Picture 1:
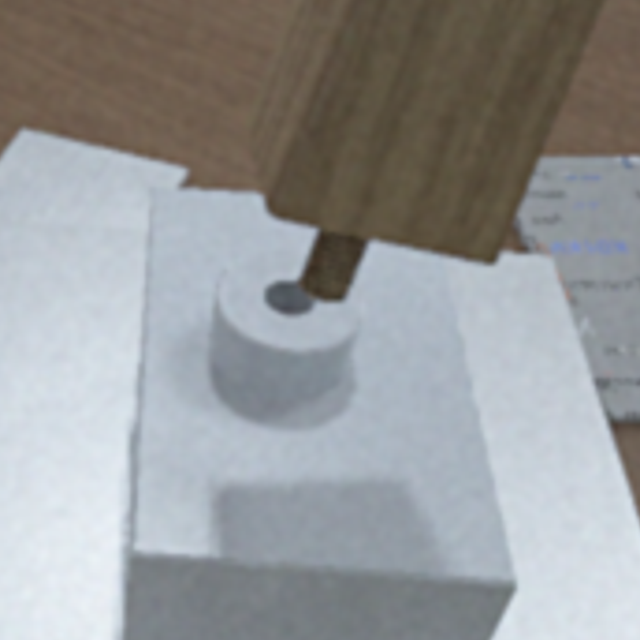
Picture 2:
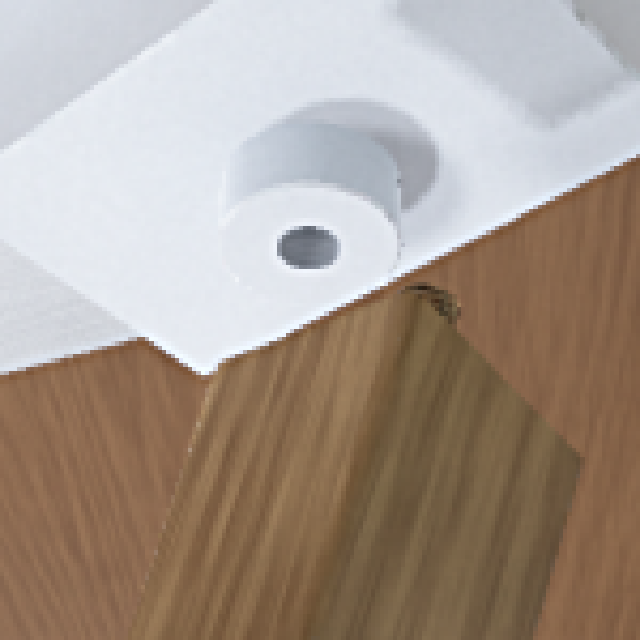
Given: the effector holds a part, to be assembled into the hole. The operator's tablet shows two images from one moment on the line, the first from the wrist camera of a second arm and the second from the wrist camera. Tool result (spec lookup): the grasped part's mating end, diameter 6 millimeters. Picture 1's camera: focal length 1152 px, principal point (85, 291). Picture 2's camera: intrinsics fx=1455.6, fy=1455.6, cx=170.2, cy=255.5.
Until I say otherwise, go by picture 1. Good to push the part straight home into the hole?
Not yet. Tilt the part's back end 8.8° left and 12.4° to the near side, pivoting on its leading end. Move the part 3.6 mm left and 14.9 mm to the far side. Then push it straight in.
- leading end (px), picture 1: (321, 289)
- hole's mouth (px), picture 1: (289, 297)
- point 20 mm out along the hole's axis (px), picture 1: (312, 175)
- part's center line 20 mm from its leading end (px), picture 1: (385, 130)
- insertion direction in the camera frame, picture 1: [-0.02, 0.73, 0.68]
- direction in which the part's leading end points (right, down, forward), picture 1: [-0.22, 0.82, 0.53]
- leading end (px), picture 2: (428, 302)
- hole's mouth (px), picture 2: (308, 248)
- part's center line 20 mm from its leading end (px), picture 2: (375, 474)
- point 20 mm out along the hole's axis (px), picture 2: (306, 403)
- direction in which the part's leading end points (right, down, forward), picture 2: [0.33, -0.71, 0.62]
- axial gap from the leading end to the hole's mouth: 15.7 mm
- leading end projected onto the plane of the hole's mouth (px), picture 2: (422, 180)
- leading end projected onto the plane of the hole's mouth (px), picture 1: (301, 384)
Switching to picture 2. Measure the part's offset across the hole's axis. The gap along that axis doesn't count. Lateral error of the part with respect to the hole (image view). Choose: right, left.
Right
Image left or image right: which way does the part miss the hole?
Image right
